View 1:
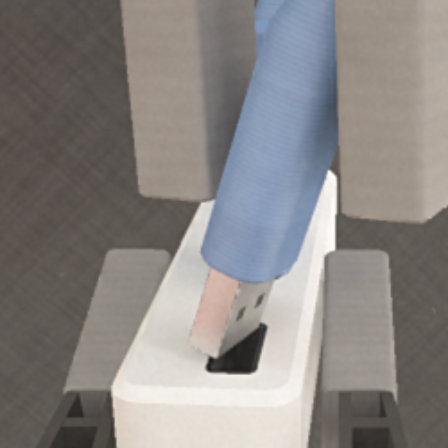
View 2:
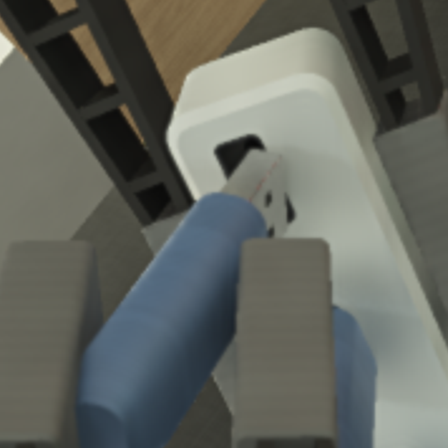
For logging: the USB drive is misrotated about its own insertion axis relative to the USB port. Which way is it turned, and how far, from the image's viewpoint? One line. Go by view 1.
clockwise 21 degrees

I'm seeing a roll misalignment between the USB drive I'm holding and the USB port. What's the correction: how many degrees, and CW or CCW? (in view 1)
21° CCW

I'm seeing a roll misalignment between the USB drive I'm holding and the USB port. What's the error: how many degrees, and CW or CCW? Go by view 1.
21° CW

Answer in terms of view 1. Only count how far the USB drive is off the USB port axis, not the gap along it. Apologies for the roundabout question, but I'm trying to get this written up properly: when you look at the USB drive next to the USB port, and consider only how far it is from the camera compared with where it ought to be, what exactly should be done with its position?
Move it closer to the camera

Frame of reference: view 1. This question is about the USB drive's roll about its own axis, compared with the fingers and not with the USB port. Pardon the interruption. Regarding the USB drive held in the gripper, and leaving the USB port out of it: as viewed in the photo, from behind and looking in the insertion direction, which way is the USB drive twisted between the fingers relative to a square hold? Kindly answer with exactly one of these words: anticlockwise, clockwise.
anticlockwise

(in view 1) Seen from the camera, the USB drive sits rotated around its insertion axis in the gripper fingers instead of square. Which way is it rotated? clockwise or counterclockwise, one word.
counterclockwise

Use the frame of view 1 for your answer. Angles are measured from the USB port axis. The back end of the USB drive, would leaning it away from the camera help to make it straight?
Yes

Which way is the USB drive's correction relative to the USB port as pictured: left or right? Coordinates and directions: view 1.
Right

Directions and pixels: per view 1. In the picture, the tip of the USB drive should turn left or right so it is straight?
right
